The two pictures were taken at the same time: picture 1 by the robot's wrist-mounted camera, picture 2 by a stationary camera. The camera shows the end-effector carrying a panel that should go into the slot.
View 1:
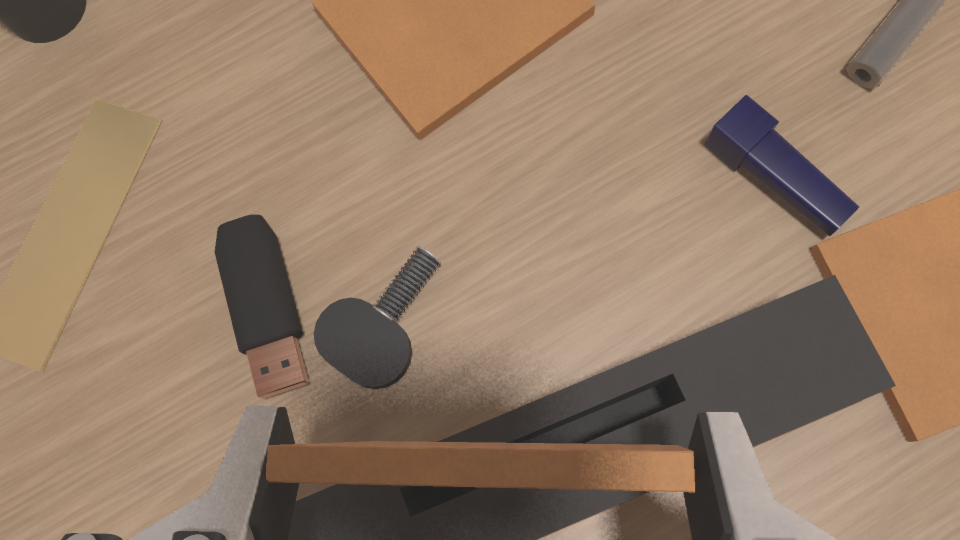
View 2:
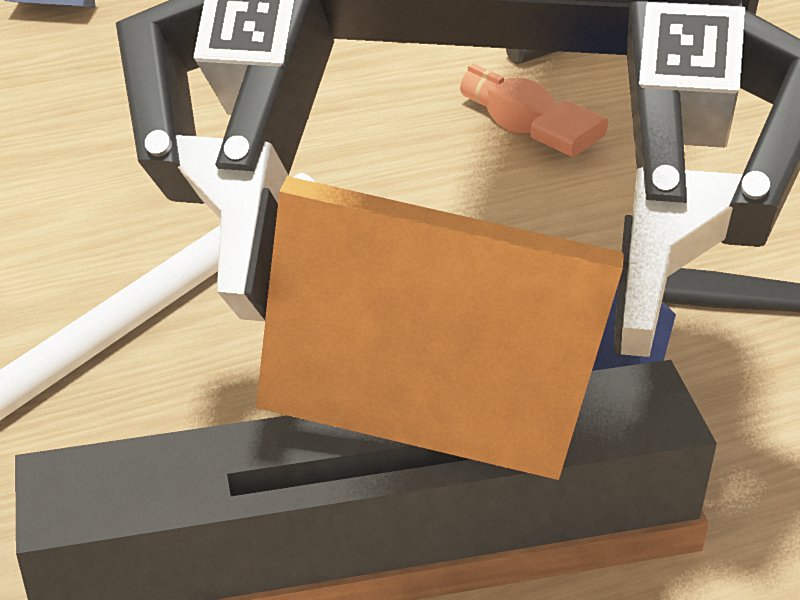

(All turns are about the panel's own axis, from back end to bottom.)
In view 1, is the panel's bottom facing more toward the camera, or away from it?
Away
